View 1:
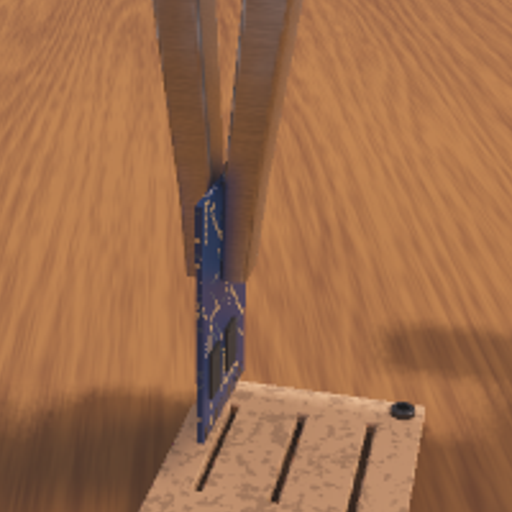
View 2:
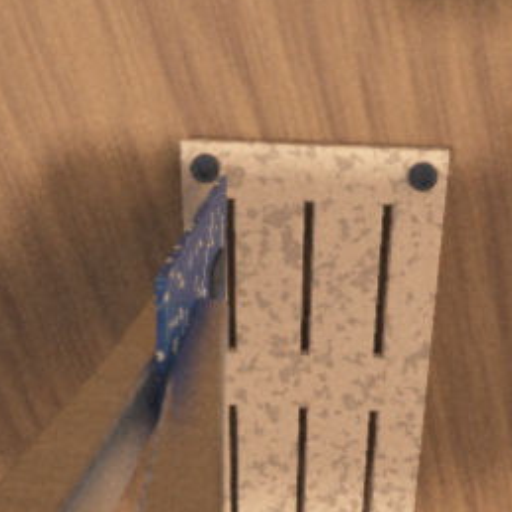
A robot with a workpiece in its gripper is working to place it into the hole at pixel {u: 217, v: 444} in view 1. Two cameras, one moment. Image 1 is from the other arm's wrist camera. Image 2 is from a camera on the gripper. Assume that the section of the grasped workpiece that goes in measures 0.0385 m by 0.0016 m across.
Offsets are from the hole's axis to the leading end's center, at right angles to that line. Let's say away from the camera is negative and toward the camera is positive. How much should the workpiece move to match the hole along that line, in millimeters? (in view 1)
+7.6 mm
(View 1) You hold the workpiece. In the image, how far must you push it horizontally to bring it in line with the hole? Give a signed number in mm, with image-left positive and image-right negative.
+1.0 mm
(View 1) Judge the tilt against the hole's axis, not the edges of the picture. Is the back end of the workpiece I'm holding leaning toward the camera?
No.
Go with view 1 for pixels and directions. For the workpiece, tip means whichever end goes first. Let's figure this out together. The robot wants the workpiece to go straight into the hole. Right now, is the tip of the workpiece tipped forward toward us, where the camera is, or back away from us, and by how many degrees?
Forward toward us, 2 degrees.
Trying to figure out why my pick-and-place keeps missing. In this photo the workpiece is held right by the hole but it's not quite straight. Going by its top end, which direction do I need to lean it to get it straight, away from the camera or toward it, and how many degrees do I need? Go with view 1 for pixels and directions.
Toward the camera, 2°
